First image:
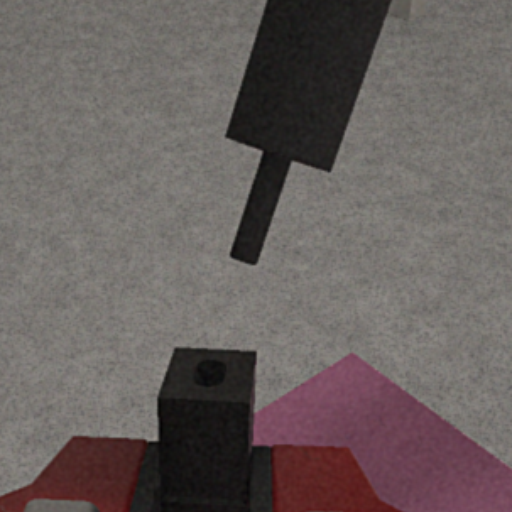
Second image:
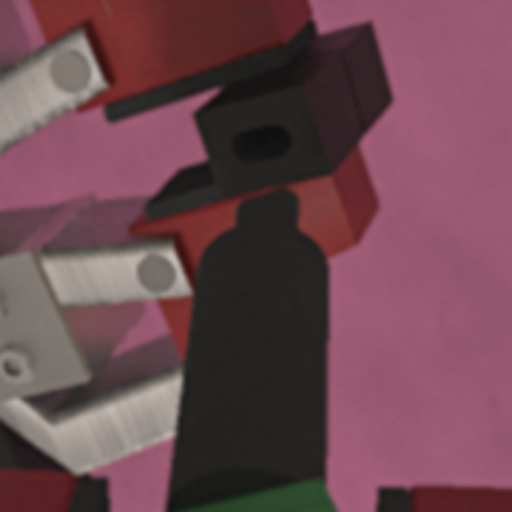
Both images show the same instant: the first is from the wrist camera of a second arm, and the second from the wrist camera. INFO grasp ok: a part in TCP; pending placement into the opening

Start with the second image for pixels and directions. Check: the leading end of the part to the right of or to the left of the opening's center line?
Right
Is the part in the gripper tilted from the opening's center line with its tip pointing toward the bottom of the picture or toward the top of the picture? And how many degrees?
Up, 11 deg
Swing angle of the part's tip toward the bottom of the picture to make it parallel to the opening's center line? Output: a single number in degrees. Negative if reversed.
11
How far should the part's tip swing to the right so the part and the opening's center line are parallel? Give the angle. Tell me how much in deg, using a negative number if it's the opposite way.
17
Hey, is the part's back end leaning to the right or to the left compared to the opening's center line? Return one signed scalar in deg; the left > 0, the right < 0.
-17
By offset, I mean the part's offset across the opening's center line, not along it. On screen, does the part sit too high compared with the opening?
No
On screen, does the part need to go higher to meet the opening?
Yes
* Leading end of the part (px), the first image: (243, 259)
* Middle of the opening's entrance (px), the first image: (209, 372)
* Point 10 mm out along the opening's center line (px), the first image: (211, 280)
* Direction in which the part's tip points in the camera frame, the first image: [-0.30, 0.90, 0.30]
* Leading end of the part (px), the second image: (267, 205)
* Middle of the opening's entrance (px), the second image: (261, 144)
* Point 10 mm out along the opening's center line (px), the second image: (224, 180)
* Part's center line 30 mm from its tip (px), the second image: (251, 431)
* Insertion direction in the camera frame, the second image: [0.37, -0.50, 0.78]
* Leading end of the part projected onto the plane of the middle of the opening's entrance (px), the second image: (305, 163)
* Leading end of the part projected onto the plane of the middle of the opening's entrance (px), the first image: (240, 358)
